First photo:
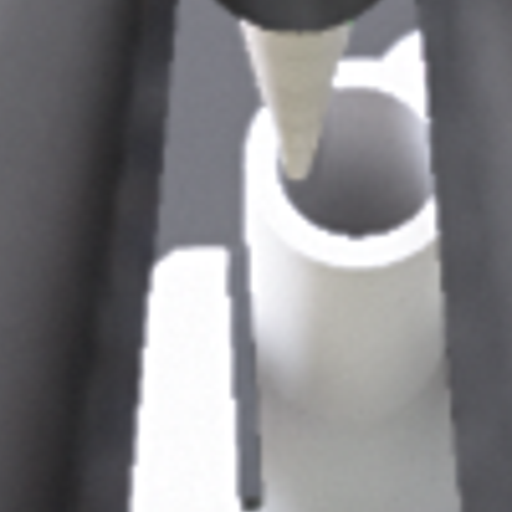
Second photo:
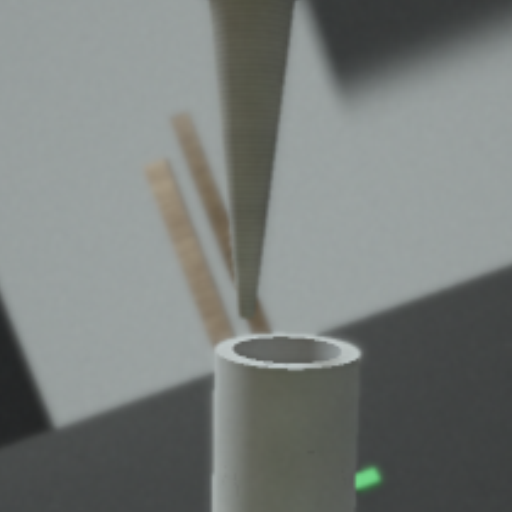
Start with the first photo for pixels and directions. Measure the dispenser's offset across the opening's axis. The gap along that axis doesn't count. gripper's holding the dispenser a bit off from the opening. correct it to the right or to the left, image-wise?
to the right

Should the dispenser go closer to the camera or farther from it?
Farther

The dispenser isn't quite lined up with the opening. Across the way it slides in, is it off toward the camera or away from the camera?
toward

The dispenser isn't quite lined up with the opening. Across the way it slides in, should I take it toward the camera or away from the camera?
away
